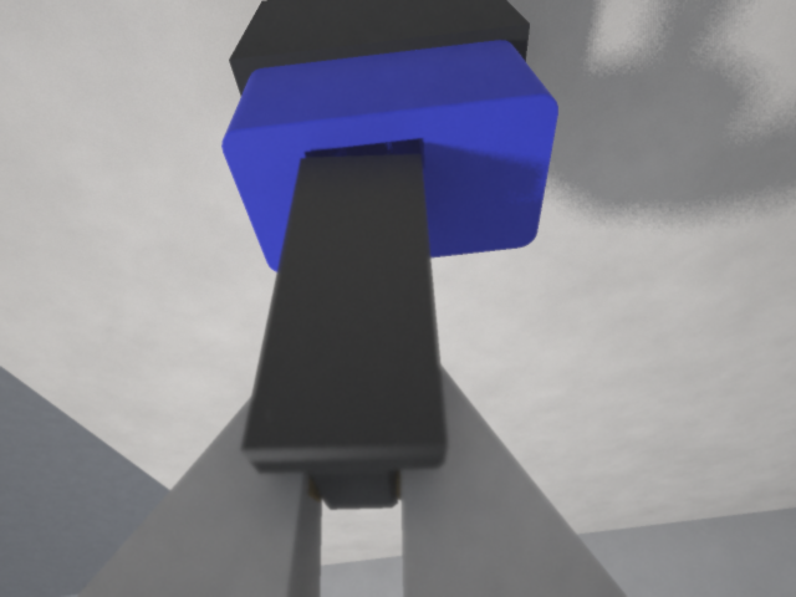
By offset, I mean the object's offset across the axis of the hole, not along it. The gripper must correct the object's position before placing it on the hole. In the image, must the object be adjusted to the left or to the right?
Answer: To the right
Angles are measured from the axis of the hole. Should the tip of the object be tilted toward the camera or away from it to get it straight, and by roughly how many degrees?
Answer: Away from the camera, 5°
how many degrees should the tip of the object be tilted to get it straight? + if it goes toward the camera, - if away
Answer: -5°
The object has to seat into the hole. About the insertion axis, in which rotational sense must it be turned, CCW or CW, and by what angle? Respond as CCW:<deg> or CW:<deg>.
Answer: CCW:3
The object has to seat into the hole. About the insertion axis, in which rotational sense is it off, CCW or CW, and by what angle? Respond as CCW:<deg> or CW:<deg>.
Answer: CW:3
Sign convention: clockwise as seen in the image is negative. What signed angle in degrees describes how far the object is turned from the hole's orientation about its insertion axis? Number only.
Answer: -3
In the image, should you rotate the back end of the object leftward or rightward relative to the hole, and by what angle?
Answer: Rightward, 3°
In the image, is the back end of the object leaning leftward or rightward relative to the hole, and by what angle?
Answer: Leftward, 3°
